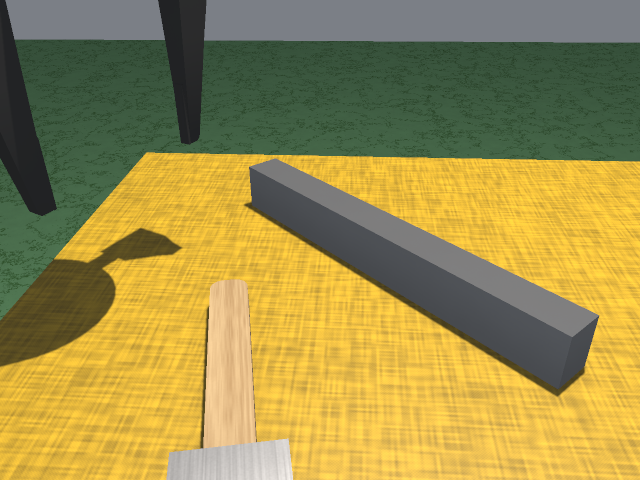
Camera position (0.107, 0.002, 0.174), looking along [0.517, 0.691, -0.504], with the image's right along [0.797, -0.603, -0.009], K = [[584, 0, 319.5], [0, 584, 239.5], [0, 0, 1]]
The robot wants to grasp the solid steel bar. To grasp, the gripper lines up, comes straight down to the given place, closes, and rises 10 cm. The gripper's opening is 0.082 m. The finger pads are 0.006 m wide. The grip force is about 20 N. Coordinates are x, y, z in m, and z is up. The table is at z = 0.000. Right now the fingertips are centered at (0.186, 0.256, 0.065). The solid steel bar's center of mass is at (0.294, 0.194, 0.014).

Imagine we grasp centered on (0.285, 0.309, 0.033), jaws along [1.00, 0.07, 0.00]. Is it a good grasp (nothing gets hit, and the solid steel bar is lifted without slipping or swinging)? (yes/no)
no
